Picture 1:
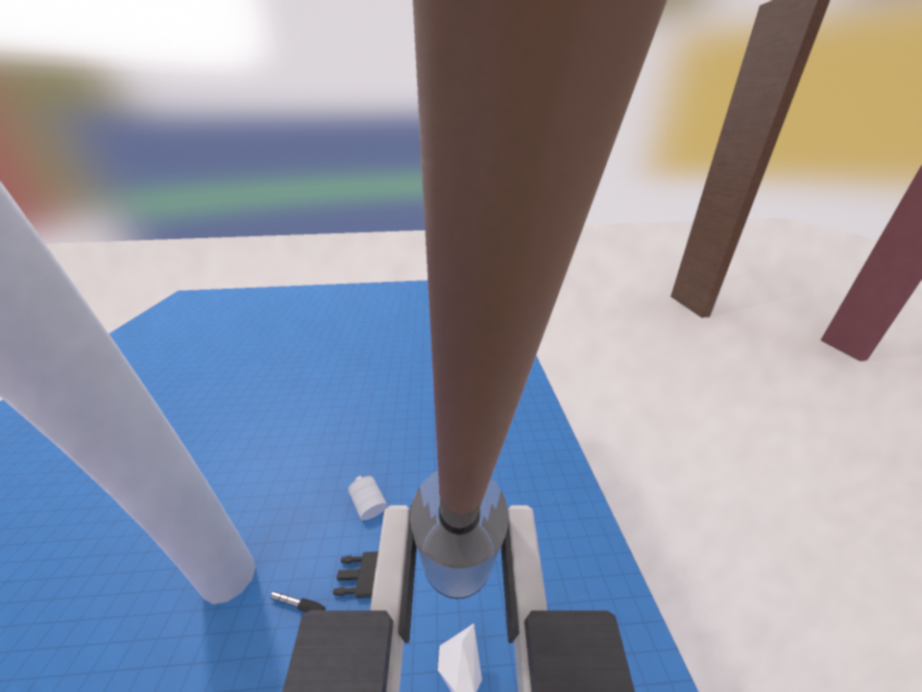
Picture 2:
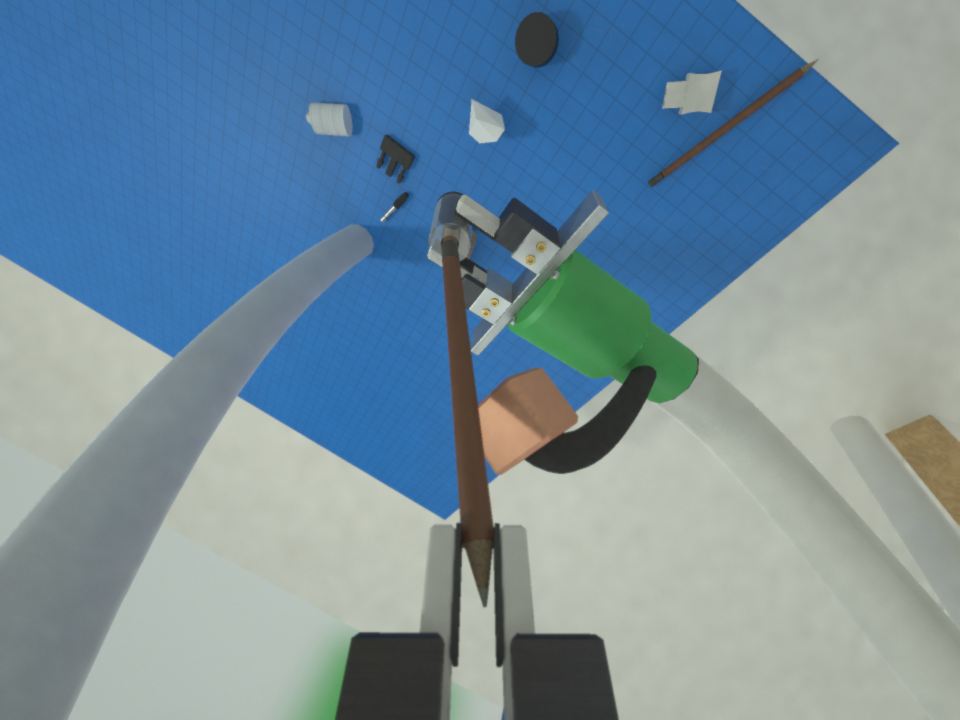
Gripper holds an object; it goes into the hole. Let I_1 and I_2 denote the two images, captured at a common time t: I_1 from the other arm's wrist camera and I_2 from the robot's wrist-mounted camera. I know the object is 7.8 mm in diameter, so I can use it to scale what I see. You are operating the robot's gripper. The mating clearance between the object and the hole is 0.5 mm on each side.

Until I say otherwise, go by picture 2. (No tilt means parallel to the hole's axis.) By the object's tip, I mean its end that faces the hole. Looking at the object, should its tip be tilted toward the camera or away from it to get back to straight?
away
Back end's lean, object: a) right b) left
a
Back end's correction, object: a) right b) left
b
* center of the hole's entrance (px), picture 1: [459, 511]
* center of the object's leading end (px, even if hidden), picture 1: [459, 507]
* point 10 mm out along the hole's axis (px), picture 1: [460, 494]
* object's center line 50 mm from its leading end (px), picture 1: [477, 386]
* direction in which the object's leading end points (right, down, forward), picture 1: [-0.03, 0.57, 0.82]
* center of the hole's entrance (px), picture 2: [449, 244]
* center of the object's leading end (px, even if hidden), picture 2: [449, 246]
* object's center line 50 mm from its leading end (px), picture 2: [456, 313]
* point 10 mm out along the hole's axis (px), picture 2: [448, 254]
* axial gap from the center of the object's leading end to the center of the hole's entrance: 2.1 mm
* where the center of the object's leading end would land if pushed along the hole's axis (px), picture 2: [449, 244]
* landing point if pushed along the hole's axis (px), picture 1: [459, 511]
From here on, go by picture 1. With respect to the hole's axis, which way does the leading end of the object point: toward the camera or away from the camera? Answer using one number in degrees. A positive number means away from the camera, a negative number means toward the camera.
7
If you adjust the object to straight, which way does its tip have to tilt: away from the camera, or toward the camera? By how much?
Toward the camera, 7 degrees
